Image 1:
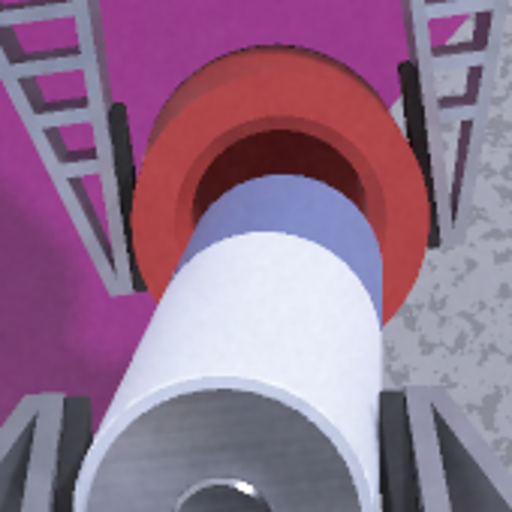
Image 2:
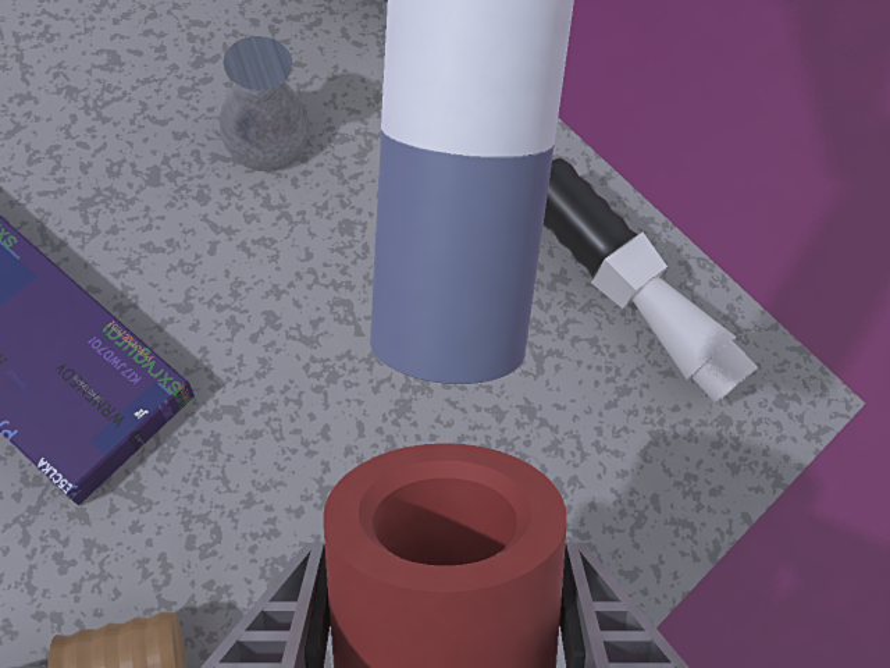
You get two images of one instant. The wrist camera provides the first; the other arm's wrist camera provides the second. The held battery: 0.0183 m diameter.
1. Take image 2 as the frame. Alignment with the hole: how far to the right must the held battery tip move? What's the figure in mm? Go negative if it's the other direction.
-0.3
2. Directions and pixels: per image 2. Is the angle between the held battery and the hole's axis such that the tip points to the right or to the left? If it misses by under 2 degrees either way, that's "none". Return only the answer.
Left
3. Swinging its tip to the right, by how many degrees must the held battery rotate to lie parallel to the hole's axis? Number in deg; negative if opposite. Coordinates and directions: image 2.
4.8
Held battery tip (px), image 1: (284, 271)
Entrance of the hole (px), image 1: (280, 221)
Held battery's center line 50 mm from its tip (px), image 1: (242, 444)
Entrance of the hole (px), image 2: (444, 508)
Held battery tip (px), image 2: (447, 348)
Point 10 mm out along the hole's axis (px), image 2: (444, 442)
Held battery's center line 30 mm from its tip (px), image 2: (472, 89)
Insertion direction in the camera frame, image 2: [0.00, 0.90, 0.43]
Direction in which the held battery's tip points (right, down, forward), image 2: [-0.08, 0.90, 0.44]
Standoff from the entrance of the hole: 23.1 mm
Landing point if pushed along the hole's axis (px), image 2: (447, 508)
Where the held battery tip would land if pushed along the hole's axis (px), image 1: (277, 221)
